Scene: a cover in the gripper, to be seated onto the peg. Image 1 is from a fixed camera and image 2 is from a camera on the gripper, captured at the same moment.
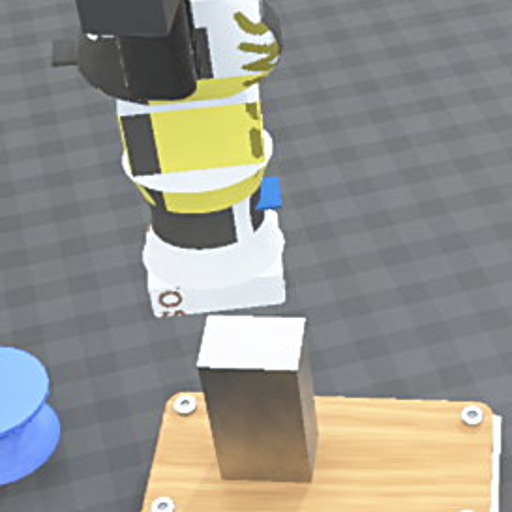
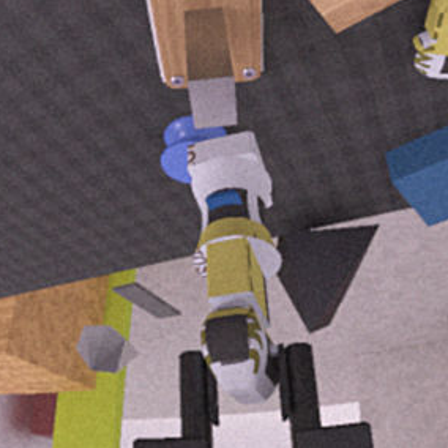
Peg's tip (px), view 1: (251, 342)
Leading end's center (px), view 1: (218, 277)
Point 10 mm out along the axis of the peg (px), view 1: (246, 313)
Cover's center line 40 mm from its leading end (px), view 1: (194, 135)
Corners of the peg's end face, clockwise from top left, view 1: (208, 315), (304, 318), (296, 369), (197, 366)
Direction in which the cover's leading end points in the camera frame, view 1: [0.03, 0.72, 0.69]
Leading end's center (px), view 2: (230, 165)
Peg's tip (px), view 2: (213, 103)
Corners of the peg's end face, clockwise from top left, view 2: (187, 81), (234, 76), (236, 124), (194, 128)
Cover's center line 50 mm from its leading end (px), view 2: (241, 311)
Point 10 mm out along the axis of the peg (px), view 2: (215, 124)
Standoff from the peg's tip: 25.2 mm
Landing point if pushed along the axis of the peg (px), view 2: (223, 111)
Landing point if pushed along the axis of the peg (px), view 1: (232, 352)

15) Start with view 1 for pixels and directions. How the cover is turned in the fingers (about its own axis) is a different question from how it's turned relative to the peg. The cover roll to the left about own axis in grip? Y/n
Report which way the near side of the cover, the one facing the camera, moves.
No

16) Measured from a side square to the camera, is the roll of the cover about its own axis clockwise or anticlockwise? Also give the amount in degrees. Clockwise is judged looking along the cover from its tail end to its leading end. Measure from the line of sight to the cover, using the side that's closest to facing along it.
Clockwise, 4°

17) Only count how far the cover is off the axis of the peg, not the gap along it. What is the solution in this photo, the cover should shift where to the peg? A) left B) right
B

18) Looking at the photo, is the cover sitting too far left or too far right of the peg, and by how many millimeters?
Too far left, 4.8 mm

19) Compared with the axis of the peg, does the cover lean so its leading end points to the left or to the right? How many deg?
Left, 1°

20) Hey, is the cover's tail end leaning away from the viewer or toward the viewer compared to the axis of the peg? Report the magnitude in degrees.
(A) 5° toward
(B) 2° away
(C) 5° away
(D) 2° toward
B

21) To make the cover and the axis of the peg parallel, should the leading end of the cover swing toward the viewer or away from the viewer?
Away

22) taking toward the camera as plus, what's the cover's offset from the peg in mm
+1.9 mm

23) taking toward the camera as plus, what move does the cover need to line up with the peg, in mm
-1.9 mm

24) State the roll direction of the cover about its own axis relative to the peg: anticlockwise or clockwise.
Anticlockwise

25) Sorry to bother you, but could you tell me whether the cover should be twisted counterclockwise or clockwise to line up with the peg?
Clockwise
